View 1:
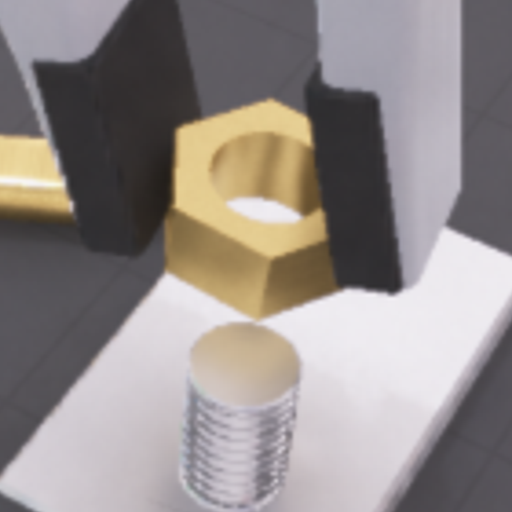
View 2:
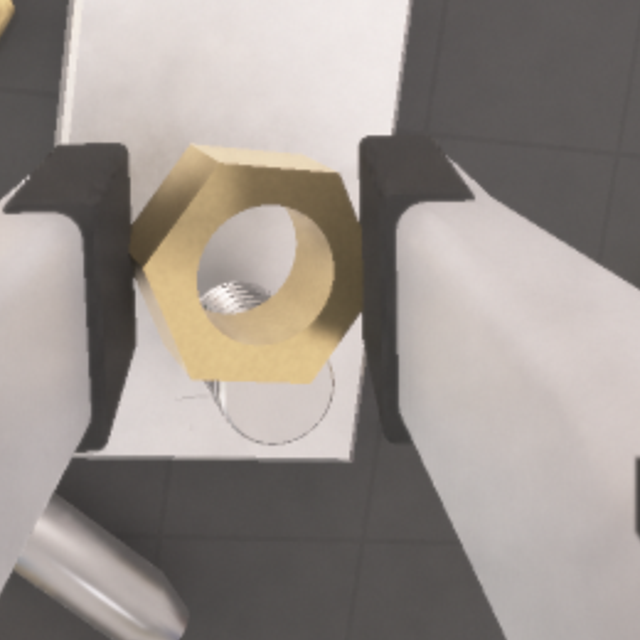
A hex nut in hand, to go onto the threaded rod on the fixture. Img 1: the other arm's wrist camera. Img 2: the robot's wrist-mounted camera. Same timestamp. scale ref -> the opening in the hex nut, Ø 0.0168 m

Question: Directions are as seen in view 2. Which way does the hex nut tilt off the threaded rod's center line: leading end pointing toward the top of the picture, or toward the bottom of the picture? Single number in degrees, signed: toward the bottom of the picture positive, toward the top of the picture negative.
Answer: 1
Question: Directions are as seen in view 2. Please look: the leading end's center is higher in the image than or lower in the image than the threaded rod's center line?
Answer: Higher
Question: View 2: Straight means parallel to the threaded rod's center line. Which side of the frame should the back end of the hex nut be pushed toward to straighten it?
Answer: Left
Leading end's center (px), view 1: [256, 242]
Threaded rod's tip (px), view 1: [244, 363]
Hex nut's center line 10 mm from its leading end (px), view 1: [267, 194]
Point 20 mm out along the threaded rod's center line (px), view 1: [257, 264]
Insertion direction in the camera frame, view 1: [-0.02, 0.65, 0.76]
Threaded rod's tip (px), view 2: [278, 390]
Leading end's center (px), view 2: [233, 249]
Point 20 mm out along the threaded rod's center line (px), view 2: [323, 449]
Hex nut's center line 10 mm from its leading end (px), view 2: [257, 268]
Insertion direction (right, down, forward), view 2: [-0.25, -0.15, 0.96]
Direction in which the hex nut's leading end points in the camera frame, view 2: [-0.30, -0.14, 0.94]
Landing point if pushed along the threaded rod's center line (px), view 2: [230, 246]
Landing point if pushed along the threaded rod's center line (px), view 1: [256, 249]
